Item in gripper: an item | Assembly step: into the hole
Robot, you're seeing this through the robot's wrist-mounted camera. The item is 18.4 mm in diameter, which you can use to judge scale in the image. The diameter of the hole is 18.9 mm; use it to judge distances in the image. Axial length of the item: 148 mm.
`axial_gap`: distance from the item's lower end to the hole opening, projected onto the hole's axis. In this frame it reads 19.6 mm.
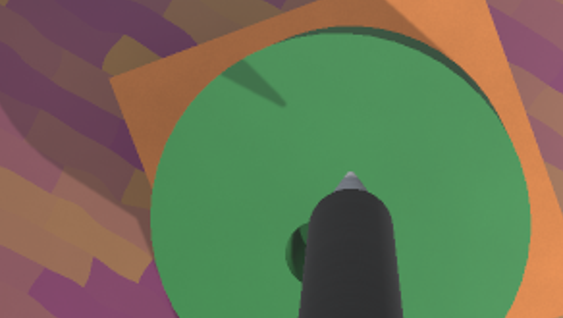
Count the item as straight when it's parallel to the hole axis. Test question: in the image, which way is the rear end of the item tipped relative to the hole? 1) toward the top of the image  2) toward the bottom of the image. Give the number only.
2

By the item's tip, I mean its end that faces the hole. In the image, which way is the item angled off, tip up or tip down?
Tip up

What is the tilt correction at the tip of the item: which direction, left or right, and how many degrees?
Right, 4.0°

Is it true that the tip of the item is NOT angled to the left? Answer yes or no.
no

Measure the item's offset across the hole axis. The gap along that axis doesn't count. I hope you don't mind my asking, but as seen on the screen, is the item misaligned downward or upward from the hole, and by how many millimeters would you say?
Upward, 25.6 mm

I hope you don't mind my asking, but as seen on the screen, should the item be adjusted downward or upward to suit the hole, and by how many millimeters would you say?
Downward, 25.6 mm

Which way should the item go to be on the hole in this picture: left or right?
left
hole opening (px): (319, 254)
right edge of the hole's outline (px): (354, 255)
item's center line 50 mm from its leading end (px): (350, 241)
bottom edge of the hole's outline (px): (319, 288)
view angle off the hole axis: 15.0 deg
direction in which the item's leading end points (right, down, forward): [0.00, -0.22, 0.97]
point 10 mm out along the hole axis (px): (316, 263)
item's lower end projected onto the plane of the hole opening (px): (355, 162)
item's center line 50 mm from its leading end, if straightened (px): (334, 215)
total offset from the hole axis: 27.5 mm
